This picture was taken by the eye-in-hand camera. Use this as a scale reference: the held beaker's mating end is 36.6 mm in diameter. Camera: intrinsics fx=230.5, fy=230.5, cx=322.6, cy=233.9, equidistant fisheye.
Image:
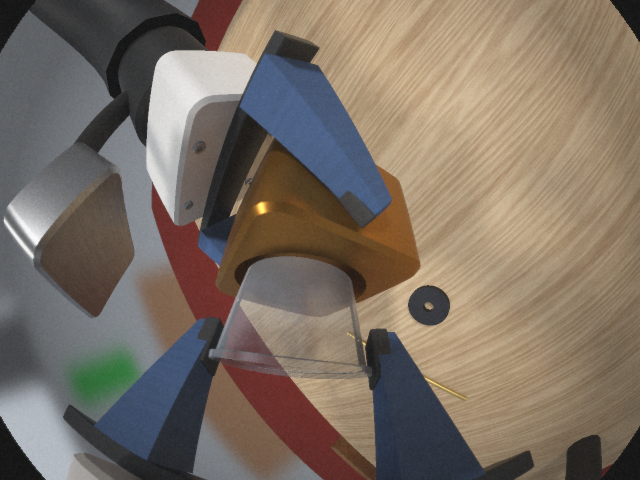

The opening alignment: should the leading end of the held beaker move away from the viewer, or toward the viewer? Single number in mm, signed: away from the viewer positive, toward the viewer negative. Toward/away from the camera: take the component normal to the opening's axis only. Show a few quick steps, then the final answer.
Leading end at (298, 285), opening at (299, 287)
Gap along the axis ≈ 2.3 mm
Pushed straight in, it lands at (299, 279)
Its miss has a component of 8.4 px toward the viewer
Scale that way ≈ 1.11 px/mm
Offset = 8.4 / 1.11 = 7.6 mm
So: 7.6
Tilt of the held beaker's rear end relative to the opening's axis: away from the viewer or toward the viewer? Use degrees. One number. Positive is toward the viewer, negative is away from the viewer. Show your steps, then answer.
Leading end at (298, 285)
20 mm back along its center line: (292, 342)
If it were straight, that would be at (293, 342)
The difference has a component of 0.3 px toward the viewer
At about 0.49 px/mm, that's 0.3 / 0.49 = 0.6 mm
Its rear end leans asin(0.6 / 20) = 2° that way, so its leading end points away from the viewer
So: 2
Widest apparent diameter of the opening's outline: 132 px
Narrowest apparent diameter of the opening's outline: 54 px
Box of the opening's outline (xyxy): [234, 253, 366, 308]
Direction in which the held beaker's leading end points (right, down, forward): [0.05, -0.78, 0.62]
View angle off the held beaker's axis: 65°
